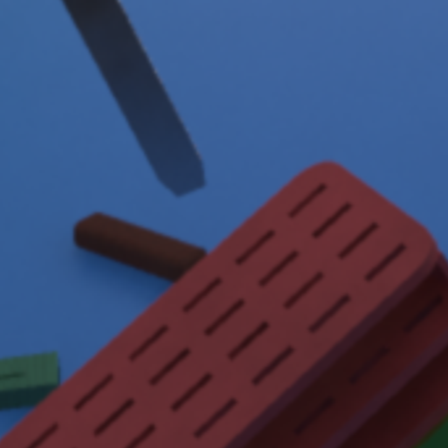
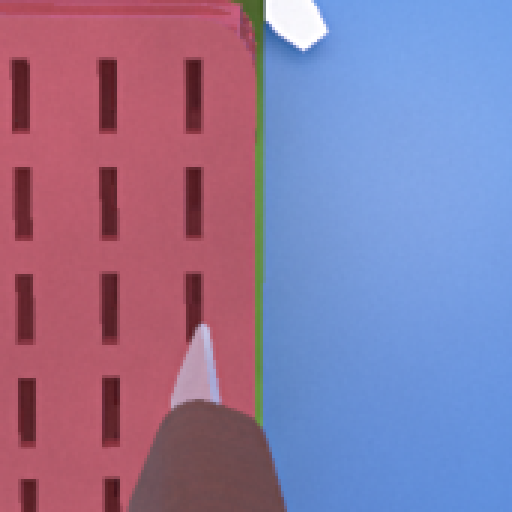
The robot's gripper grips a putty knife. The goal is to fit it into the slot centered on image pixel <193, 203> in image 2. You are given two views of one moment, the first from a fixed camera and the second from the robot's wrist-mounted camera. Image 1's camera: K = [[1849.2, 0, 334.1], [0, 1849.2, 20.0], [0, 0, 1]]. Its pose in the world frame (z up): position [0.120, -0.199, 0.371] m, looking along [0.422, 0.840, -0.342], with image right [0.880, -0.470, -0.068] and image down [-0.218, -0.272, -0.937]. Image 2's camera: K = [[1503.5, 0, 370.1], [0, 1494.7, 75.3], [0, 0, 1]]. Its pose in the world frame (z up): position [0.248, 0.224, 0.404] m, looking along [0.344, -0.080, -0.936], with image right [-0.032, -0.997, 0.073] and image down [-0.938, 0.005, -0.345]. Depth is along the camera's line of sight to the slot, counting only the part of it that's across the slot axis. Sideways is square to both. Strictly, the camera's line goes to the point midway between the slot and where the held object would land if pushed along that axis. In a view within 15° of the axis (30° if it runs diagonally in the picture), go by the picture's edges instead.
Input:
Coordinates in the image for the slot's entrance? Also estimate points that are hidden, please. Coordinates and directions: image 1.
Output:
(329, 313)
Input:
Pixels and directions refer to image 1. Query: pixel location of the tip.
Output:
(191, 191)
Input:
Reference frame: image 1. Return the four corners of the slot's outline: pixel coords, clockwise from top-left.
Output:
(307, 328), (346, 293), (351, 298), (312, 333)
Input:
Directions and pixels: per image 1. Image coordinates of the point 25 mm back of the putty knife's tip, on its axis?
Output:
(155, 122)
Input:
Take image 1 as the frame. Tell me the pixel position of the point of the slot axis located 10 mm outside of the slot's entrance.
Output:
(312, 291)
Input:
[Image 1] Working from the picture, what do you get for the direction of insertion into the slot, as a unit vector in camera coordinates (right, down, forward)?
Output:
[0.49, 0.71, 0.50]
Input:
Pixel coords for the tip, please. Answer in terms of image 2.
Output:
(188, 354)
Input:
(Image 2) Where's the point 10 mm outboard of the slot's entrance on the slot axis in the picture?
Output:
(191, 215)
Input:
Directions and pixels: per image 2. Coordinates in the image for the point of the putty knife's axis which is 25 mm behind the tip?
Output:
(190, 387)
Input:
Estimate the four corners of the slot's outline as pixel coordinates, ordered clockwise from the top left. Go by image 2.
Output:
(184, 166), (202, 166), (202, 240), (184, 240)
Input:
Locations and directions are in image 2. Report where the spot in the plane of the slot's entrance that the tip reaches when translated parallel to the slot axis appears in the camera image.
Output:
(202, 248)
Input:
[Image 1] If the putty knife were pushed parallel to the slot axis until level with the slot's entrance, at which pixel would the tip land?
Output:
(308, 337)
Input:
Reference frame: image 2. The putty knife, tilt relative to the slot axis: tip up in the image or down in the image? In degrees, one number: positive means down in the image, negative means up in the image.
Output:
8.5
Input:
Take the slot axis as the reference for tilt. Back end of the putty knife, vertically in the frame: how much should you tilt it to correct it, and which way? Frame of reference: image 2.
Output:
8.5°, down
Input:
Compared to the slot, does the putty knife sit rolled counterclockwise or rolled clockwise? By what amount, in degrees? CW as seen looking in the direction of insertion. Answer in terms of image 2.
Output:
21.6° clockwise
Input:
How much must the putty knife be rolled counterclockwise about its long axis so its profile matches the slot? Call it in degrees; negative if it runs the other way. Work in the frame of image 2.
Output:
21.6
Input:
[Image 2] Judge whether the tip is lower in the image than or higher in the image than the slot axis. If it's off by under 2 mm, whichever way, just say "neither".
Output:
lower
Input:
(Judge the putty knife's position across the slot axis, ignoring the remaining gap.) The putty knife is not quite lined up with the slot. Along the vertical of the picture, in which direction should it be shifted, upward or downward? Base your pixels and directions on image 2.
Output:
Upward
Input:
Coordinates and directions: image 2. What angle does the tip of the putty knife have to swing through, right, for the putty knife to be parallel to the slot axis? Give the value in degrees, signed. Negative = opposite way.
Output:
3.5
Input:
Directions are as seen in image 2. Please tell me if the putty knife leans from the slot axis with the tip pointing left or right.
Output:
left
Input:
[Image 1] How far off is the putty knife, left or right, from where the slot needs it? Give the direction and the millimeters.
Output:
9.2 mm left
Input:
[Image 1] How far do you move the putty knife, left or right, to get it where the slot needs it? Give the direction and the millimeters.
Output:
9.2 mm right
